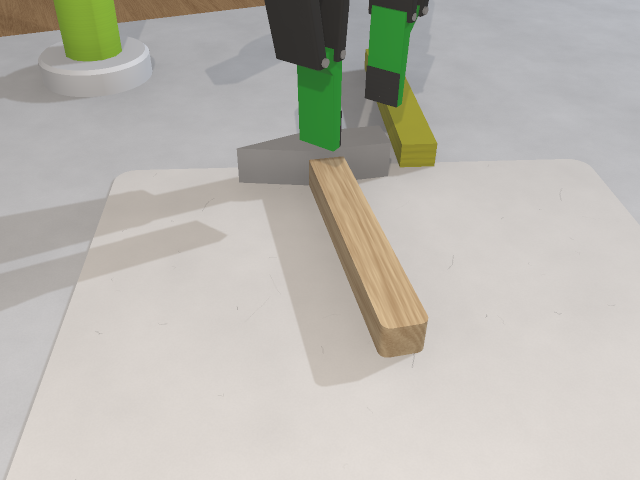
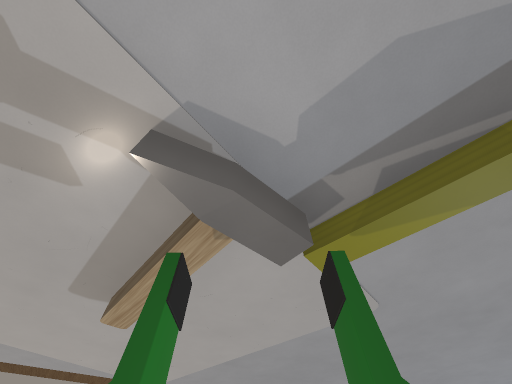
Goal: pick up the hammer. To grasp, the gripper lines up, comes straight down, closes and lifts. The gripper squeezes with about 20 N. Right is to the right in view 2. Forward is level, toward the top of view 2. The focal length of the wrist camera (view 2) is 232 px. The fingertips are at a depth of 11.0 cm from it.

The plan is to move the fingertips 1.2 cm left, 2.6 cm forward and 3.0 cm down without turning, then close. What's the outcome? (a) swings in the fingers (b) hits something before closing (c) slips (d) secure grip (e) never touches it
d

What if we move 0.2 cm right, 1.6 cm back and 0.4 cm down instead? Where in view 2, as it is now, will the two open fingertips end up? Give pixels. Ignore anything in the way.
[199, 280] and [320, 279]

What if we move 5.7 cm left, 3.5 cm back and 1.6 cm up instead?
[79, 339] and [206, 337]

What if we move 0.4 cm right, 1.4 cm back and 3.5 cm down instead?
[210, 235] and [311, 234]

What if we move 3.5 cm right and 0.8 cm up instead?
[261, 282] and [404, 281]

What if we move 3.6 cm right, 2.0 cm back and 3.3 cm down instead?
[261, 243] and [361, 242]
